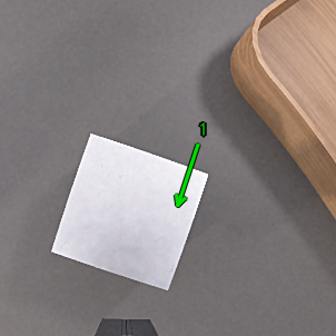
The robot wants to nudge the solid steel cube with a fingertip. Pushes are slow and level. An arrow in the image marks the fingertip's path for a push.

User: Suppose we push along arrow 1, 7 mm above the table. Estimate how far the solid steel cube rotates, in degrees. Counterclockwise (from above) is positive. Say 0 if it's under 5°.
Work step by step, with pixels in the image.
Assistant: The push goes from (197, 144) to (177, 205).
In the image, it goes mostly down.
The center of mass is at (128, 210).
The push's line passes right of the center of mass.
Pushing down, right of the center of mass, turns it clockwise.
Answer: -26
